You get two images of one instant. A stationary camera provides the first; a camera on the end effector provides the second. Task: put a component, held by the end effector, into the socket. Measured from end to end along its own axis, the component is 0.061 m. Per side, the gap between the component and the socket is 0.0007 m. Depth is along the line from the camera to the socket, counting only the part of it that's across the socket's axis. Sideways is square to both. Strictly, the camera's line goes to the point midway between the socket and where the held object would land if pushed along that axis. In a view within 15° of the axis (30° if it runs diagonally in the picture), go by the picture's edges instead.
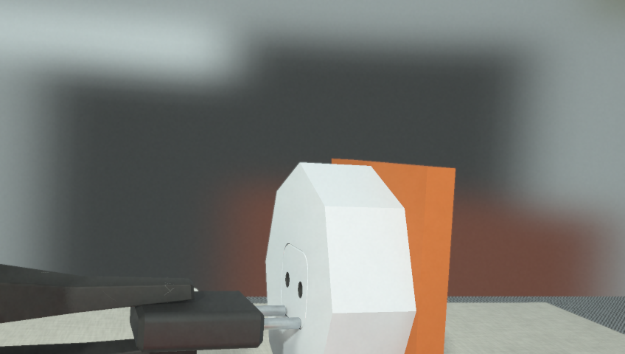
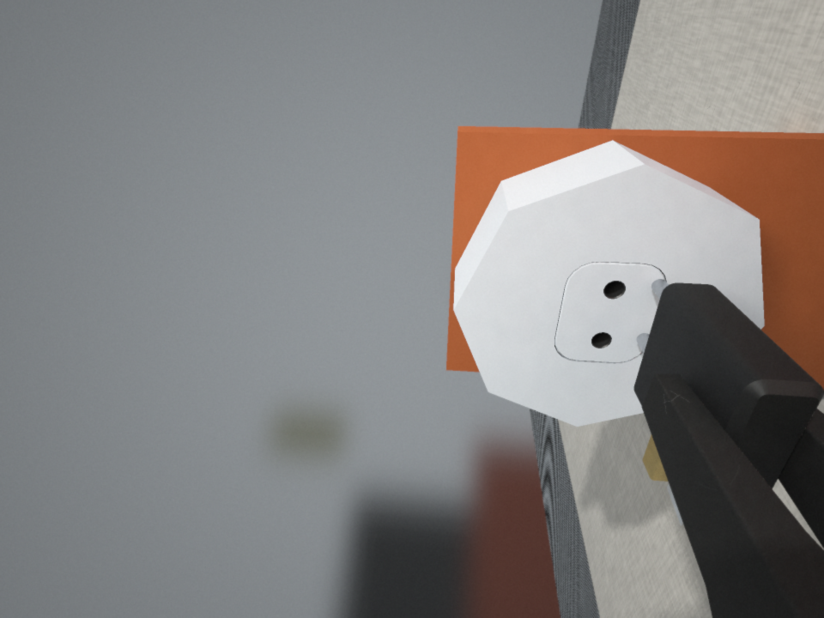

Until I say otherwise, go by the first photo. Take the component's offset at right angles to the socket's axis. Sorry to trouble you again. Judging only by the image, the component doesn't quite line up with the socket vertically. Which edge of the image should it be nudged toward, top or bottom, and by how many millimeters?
Top, 12 mm
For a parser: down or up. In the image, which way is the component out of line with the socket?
down
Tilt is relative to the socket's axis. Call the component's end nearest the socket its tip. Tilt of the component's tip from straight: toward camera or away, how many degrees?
Away, 3°
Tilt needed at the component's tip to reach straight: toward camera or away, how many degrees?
Toward, 3°
